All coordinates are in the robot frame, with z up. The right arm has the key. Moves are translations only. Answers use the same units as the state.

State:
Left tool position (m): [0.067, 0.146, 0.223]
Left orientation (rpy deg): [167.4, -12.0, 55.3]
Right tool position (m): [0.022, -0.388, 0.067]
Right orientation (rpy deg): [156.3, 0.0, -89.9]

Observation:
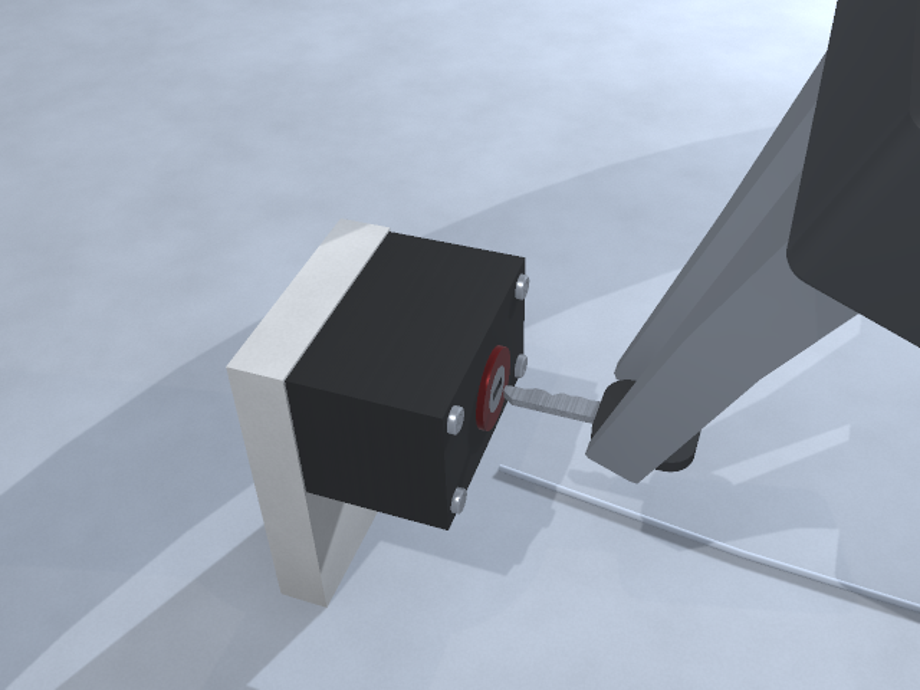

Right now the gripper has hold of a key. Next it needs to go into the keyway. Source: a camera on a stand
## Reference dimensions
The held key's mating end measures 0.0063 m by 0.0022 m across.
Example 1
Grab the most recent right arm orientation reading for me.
[156.3, 0.0, -89.9]
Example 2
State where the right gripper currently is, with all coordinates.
[0.022, -0.388, 0.067]
